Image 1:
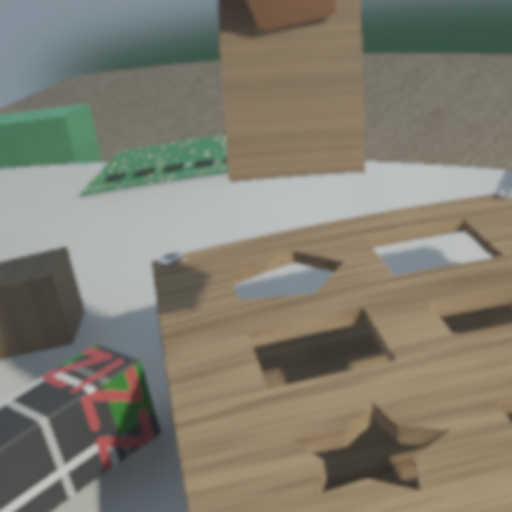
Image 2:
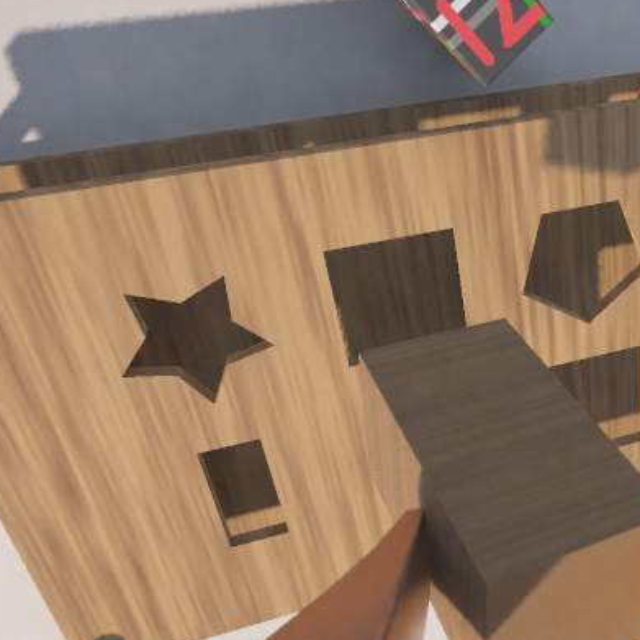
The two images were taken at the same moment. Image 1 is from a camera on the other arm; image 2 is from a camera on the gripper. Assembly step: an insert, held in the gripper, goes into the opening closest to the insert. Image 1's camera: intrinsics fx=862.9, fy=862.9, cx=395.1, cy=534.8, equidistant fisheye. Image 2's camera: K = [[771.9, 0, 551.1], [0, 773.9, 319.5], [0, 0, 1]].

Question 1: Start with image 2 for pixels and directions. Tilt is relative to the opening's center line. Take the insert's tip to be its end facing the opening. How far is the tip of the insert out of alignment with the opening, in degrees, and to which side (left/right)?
8 degrees, left
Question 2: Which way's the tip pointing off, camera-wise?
Toward the camera.
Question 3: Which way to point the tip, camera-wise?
Away from the camera.
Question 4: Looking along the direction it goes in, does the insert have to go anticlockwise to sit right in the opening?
Yes
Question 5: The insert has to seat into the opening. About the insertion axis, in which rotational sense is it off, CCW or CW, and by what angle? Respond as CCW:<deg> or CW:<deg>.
CW:5
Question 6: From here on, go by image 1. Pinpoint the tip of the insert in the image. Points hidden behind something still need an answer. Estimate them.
(292, 170)
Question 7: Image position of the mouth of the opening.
(318, 345)
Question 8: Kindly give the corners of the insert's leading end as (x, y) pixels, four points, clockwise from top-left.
(227, 169), (346, 160), (365, 172), (228, 182)
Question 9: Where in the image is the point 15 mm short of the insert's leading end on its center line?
(287, 87)
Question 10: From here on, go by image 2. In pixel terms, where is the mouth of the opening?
(401, 298)
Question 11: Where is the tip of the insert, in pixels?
(436, 395)
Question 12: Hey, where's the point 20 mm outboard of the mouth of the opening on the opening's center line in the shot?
(419, 347)
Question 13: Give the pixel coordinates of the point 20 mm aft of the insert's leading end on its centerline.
(490, 479)
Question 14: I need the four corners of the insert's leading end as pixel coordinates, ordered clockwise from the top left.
(358, 352), (504, 317), (502, 432), (369, 472)
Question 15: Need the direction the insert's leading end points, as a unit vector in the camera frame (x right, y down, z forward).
[-0.47, -0.49, 0.73]
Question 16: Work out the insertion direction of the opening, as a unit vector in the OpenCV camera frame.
[-0.31, -0.44, 0.84]
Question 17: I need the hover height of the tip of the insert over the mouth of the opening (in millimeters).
36
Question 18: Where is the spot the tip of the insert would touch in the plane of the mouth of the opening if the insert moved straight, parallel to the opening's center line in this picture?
(401, 297)
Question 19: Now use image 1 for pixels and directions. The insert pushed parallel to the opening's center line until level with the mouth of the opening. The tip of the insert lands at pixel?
(317, 345)
